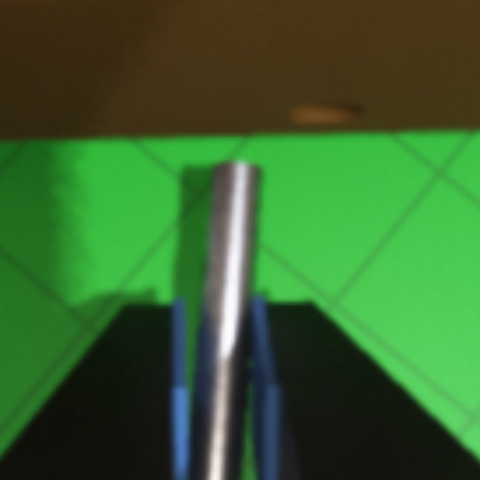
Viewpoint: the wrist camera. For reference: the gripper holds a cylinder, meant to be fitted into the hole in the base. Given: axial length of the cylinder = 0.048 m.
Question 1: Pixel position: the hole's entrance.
[326, 113]
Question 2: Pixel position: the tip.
[237, 167]
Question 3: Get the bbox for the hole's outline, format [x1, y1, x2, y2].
[289, 103, 363, 122]
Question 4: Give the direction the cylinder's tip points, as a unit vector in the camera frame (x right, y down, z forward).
[0.08, -0.98, 0.17]
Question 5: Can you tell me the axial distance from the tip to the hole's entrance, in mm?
3.8
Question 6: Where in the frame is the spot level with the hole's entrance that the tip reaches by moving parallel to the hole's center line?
[236, 126]
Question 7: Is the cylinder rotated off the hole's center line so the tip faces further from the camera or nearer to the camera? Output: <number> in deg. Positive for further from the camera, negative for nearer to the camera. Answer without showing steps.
-1
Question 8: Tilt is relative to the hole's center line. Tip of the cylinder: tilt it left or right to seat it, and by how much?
Left by 6°
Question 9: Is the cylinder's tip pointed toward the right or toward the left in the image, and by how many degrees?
Toward the right, 6°
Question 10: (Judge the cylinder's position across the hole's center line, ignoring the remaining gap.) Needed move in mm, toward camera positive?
3.3 mm
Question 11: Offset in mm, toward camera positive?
-3.3 mm
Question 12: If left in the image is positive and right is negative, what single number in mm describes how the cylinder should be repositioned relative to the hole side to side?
-8.0 mm
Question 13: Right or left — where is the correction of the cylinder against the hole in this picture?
Right
